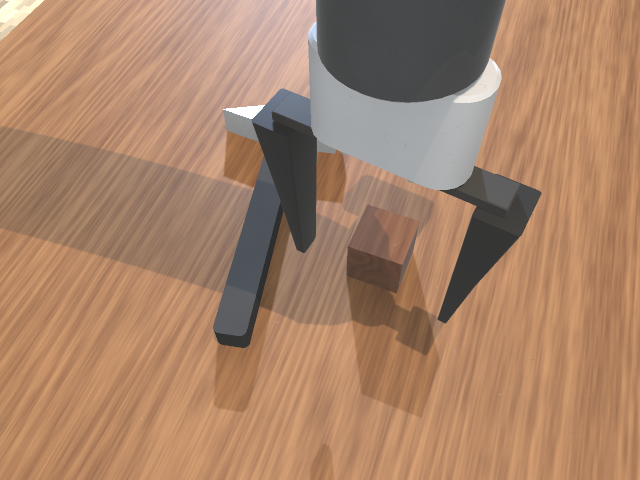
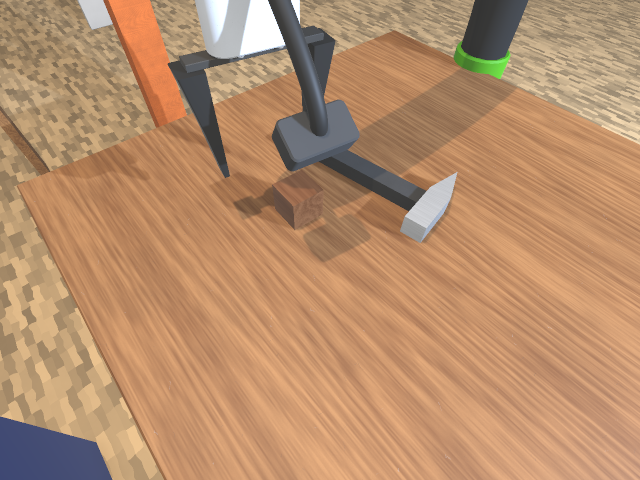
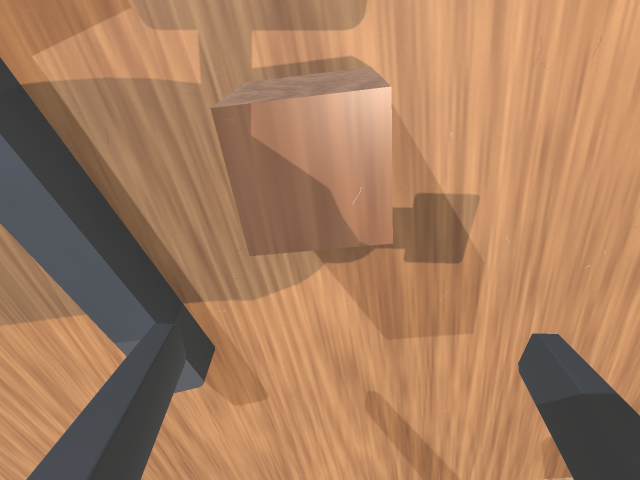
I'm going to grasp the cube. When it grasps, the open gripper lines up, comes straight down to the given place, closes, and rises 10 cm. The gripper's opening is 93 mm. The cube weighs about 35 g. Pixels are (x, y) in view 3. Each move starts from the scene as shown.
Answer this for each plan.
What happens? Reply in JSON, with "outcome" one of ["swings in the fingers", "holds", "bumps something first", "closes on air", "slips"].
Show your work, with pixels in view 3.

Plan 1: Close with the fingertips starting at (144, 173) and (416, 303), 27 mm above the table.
Way in: clear.
The fingers overlap it by 12 mm from their tips.
They meet a corner or a slope.
That's too steep for friction to hold.
Answer: {"outcome": "slips"}

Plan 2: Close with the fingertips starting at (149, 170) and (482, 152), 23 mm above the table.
Way in: clear.
The fingers overlap it by 16 mm from their tips.
Width at the pads: 39 mm
Once gripped, the pads press on it head-on.
Weight: about 35 g
Center of mass: (313, 156), 1 mm horizontally from the middle of where it's gripped
The pads can hold that.
Answer: {"outcome": "holds"}

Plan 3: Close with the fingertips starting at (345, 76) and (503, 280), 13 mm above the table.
Way in: a finger hits the cube at (317, 95).
Answer: {"outcome": "bumps something first"}
